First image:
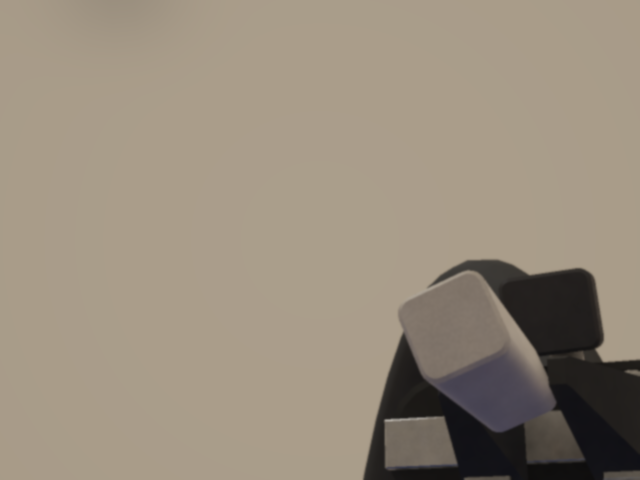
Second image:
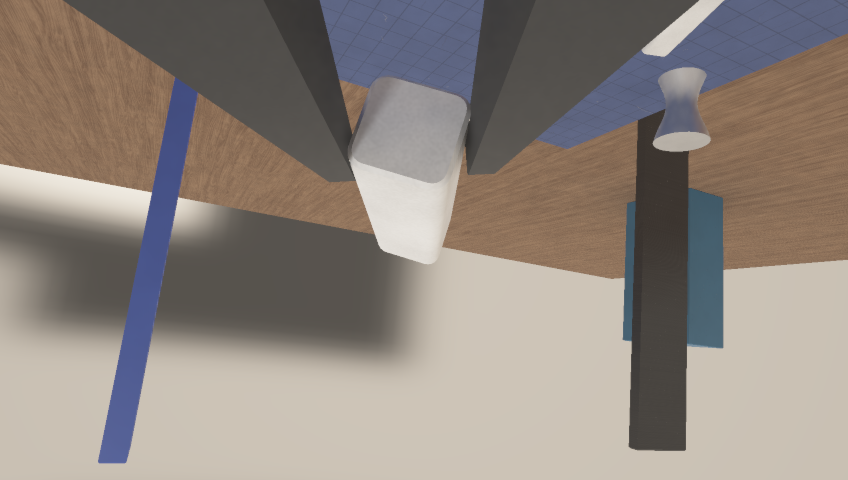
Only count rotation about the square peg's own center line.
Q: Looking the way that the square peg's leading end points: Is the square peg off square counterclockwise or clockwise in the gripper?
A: Clockwise

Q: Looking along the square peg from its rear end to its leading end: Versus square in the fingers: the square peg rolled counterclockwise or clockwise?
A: Clockwise
